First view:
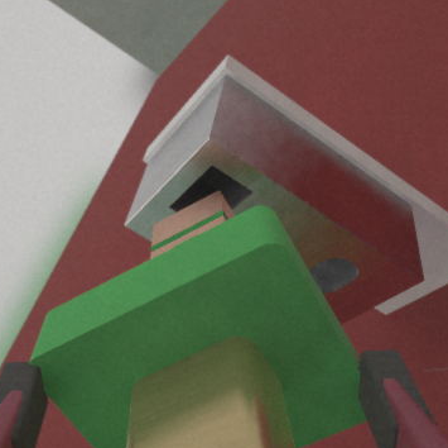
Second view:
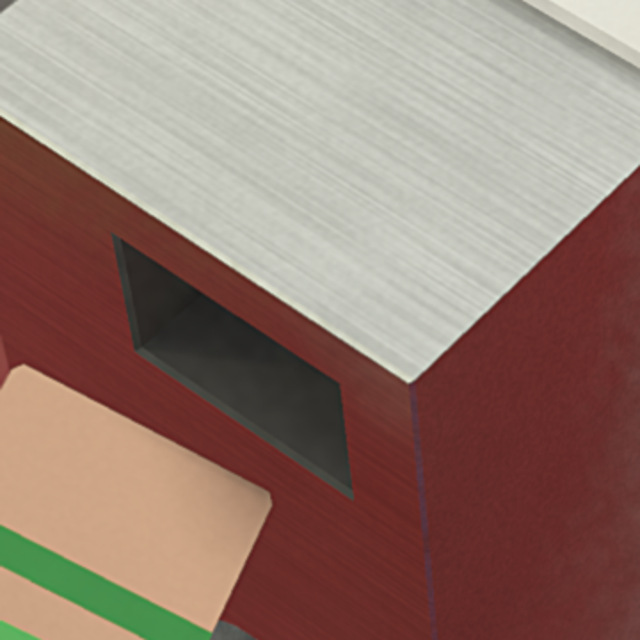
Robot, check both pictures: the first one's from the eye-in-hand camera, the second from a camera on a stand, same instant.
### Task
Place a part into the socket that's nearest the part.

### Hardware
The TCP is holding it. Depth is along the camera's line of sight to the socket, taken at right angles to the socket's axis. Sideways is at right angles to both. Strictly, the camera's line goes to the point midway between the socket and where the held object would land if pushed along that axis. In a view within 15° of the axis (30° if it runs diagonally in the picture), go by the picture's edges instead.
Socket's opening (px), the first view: (209, 199)
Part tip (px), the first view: (197, 223)
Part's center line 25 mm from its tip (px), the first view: (199, 266)
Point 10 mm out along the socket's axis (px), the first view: (204, 220)
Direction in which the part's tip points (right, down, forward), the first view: [0.00, -0.37, 0.93]
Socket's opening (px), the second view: (232, 366)
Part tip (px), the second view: (124, 465)
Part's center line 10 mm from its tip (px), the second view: (76, 557)
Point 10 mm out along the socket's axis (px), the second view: (154, 438)
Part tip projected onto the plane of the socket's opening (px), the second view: (245, 354)
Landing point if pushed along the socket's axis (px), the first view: (205, 192)

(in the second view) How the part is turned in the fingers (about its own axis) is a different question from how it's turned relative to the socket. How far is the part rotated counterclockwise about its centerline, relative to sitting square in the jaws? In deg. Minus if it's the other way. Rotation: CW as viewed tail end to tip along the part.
28

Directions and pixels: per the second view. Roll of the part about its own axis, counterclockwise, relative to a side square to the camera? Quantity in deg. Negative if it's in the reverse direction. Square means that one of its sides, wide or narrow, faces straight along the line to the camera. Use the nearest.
-3

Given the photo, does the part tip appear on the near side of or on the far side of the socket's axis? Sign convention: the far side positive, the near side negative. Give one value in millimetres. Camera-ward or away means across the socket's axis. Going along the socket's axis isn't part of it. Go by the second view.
-3.9

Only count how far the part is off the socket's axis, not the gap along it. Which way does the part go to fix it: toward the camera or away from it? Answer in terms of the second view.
Away from the camera, 3.9 mm.

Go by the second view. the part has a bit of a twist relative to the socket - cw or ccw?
cw

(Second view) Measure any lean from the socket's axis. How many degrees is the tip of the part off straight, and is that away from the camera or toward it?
12°, away from the camera

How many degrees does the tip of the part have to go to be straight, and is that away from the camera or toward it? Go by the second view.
12°, toward the camera

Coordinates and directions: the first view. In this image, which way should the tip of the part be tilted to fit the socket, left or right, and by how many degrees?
Right, 8 degrees
